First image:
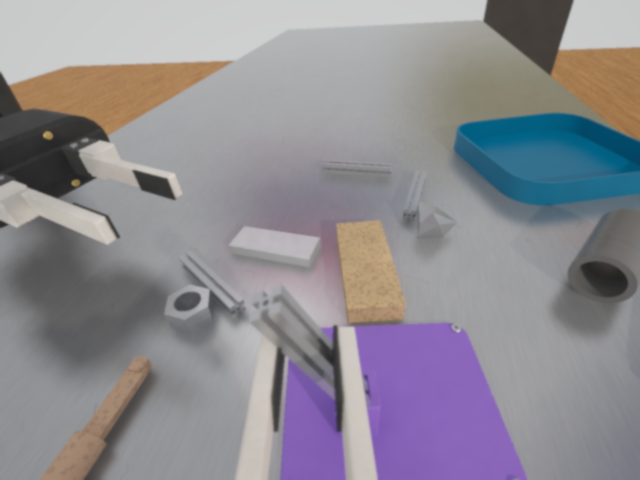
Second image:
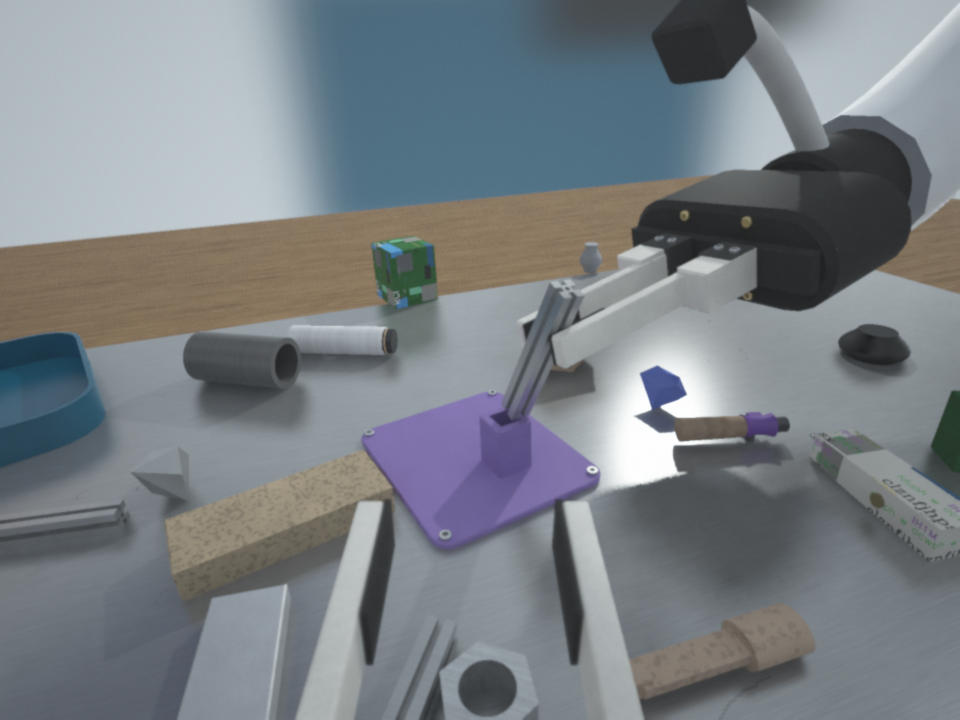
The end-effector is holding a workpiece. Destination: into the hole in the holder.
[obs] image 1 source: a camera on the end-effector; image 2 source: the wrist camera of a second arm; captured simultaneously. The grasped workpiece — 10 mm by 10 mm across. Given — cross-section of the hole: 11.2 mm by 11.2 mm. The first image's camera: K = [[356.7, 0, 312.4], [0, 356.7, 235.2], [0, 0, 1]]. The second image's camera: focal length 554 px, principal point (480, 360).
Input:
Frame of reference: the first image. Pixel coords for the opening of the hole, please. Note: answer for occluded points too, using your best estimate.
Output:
(355, 386)
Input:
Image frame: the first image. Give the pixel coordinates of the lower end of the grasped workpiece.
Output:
(357, 396)
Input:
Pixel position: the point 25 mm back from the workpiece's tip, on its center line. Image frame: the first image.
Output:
(331, 370)
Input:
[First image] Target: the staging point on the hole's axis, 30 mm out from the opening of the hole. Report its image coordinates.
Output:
(356, 343)
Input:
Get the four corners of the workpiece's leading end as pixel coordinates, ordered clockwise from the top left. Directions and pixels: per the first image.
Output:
(344, 386), (367, 381), (370, 406), (346, 411)
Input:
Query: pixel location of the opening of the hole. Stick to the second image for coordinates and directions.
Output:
(505, 417)
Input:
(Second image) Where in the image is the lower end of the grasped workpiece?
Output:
(515, 409)
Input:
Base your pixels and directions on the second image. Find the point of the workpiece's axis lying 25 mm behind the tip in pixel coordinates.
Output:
(531, 372)
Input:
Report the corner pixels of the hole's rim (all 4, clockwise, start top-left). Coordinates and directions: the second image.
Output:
(488, 415), (508, 409), (522, 419), (501, 426)
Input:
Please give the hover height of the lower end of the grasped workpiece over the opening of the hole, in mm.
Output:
2.6
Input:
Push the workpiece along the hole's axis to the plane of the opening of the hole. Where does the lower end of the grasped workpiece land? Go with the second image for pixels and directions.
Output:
(515, 414)
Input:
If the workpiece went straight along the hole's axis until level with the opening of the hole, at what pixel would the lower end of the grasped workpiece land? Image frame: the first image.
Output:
(357, 399)
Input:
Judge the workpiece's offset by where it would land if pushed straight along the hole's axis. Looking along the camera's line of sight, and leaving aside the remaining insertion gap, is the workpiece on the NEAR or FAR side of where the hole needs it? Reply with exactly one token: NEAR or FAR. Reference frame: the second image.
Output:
FAR
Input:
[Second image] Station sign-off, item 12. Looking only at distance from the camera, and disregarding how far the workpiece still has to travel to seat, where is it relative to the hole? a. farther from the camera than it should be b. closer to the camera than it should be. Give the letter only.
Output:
a
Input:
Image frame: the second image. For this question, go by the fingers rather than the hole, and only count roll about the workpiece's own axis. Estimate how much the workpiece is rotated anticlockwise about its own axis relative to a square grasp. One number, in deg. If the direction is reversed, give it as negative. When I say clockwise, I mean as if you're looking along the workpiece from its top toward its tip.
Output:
1
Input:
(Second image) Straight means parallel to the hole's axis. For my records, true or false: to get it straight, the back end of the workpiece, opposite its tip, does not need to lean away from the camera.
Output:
False
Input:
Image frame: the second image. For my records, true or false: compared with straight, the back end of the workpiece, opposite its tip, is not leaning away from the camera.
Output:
True
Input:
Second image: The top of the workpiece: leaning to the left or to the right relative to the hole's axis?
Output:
Right
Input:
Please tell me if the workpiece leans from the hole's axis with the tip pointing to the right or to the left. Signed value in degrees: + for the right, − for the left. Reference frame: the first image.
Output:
22
